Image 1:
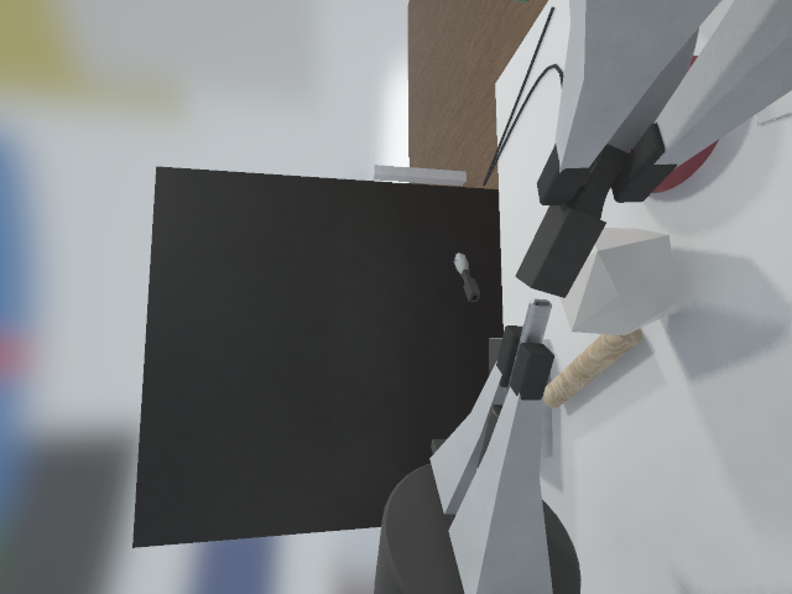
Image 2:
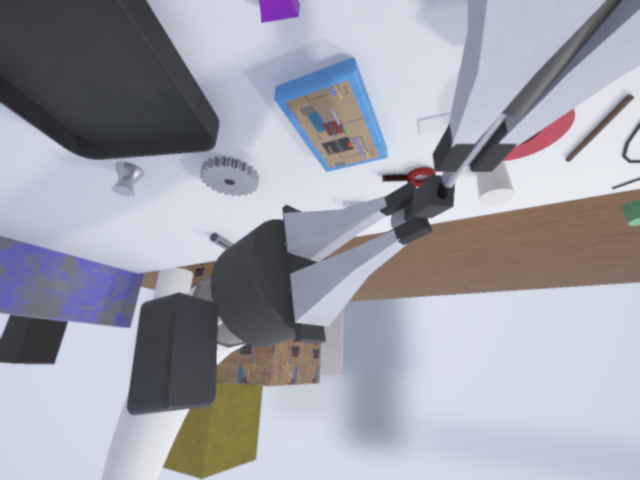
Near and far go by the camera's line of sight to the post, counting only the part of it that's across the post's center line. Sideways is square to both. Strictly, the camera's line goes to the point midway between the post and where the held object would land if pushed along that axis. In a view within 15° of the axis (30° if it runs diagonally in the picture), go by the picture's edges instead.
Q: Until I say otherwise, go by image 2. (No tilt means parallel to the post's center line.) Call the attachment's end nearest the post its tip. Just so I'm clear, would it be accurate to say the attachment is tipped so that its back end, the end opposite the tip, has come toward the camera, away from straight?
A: No
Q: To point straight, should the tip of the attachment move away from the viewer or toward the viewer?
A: away
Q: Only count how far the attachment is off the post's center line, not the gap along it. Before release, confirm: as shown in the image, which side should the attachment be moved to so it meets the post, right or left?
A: Left
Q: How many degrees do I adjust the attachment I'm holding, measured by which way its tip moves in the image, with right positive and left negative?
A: -9°
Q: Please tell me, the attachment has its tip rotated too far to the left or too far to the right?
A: Too far to the right.
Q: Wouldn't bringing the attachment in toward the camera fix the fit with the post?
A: No
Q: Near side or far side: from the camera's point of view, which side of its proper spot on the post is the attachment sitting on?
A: Near side
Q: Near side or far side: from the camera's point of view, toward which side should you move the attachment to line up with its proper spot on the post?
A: Far side
